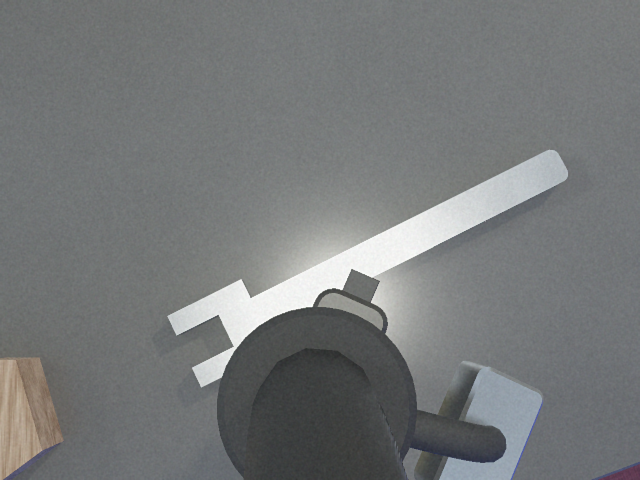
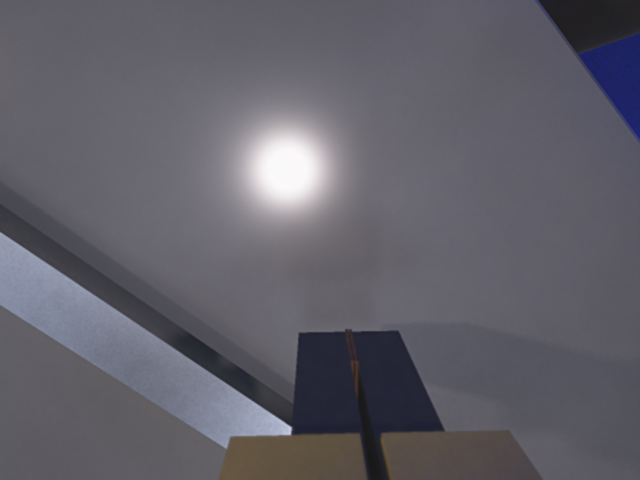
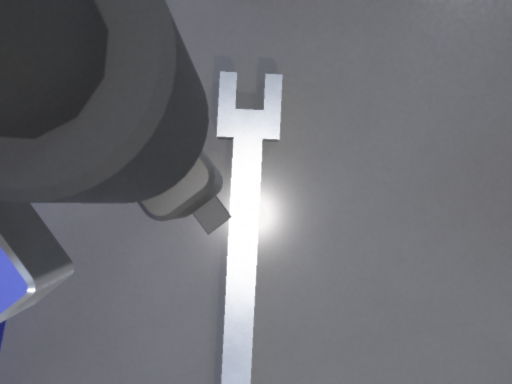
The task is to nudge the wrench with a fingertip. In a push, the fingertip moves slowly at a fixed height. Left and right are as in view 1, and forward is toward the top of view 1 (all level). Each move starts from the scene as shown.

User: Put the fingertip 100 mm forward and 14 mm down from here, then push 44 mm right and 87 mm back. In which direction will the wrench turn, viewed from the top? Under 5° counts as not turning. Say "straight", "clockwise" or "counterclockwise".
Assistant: counterclockwise

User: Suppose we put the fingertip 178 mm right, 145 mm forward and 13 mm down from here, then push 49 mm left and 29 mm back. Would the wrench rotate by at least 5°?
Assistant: No

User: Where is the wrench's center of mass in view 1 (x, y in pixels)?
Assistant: (358, 265)

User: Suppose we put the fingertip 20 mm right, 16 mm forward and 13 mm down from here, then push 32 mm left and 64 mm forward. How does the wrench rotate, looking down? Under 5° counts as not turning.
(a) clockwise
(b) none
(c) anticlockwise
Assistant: a

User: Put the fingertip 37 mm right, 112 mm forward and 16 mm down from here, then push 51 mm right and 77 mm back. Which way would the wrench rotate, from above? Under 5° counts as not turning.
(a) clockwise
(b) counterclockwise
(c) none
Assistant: a

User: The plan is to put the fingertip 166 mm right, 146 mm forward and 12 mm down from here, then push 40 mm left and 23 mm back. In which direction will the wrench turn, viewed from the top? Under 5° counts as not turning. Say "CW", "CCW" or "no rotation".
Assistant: no rotation

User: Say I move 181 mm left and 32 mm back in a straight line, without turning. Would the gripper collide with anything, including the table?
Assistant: Yes

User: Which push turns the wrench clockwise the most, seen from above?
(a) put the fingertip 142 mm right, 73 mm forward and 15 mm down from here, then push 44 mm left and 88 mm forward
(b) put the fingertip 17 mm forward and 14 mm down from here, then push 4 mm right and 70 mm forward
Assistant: (b)
